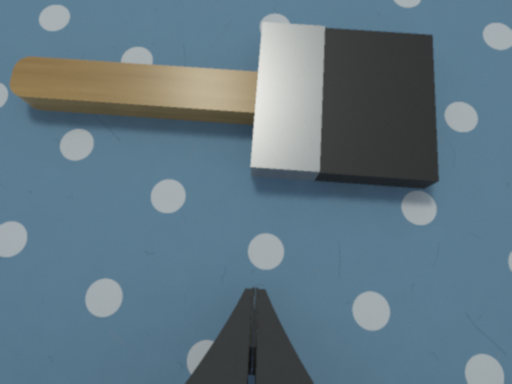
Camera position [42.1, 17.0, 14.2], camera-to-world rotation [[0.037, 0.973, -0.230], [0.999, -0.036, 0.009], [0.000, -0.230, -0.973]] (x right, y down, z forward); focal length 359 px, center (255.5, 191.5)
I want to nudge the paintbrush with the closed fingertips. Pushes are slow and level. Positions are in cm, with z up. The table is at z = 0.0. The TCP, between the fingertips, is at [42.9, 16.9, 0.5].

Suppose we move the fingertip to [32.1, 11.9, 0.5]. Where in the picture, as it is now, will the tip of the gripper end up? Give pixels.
[131, 45]

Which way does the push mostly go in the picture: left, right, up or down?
up

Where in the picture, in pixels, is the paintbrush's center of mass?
[273, 100]

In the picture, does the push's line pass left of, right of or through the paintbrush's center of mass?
Left of it

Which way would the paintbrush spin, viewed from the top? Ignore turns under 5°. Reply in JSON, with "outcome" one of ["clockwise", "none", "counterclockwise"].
{"outcome": "clockwise"}

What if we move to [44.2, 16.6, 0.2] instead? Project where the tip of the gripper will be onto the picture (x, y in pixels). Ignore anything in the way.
[245, 335]

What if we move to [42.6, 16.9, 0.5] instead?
[254, 290]

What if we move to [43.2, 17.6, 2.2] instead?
[275, 312]
